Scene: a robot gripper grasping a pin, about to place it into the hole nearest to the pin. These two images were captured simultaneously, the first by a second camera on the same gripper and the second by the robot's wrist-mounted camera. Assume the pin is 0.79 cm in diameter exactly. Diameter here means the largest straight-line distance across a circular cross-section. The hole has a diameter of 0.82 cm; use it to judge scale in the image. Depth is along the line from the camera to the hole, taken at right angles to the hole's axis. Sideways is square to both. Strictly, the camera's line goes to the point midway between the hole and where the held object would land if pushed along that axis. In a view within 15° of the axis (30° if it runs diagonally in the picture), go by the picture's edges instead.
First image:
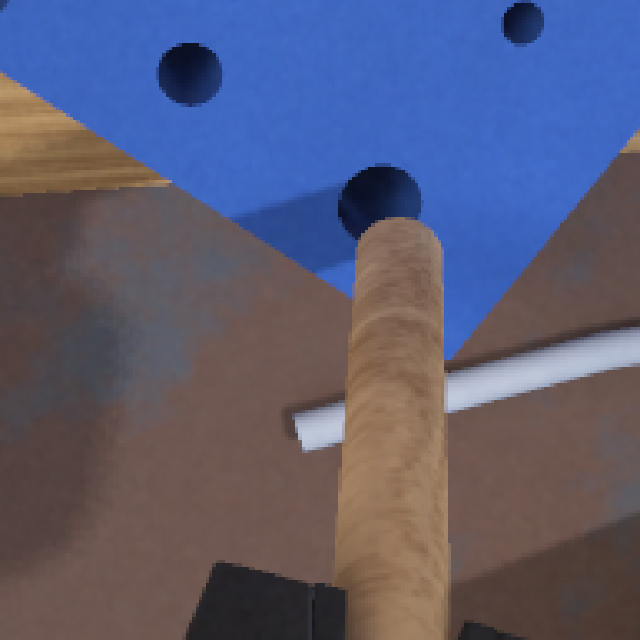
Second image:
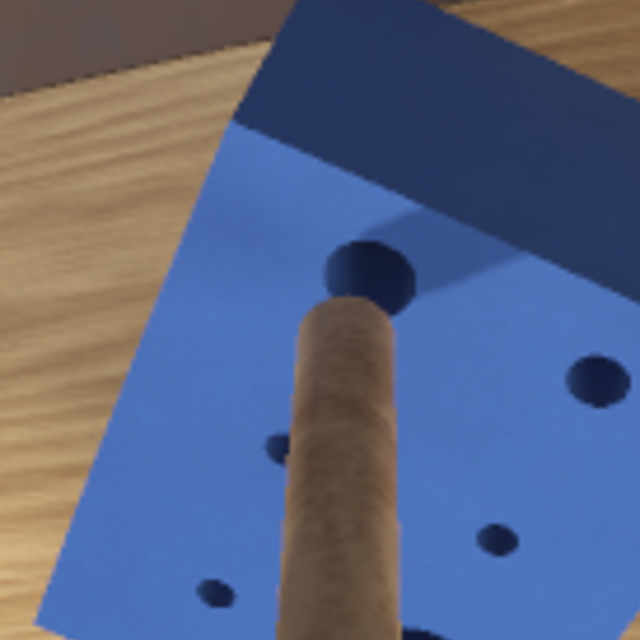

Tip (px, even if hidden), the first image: (399, 253)
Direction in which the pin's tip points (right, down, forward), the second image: [-0.07, -0.57, 0.82]
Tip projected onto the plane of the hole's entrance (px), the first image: (378, 214)
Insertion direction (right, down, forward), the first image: [-0.30, -0.48, 0.82]
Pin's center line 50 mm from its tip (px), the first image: (390, 613)
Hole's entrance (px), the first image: (380, 205)
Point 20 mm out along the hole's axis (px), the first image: (428, 292)
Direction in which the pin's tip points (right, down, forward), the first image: [-0.07, -0.57, 0.82]

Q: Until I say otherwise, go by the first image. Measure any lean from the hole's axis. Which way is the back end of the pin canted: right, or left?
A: It's canted left.
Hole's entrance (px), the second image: (369, 280)

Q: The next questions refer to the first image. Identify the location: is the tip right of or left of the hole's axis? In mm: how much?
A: Left, 1 mm
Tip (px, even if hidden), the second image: (346, 335)
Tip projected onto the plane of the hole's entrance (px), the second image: (369, 271)
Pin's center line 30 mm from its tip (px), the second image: (340, 540)
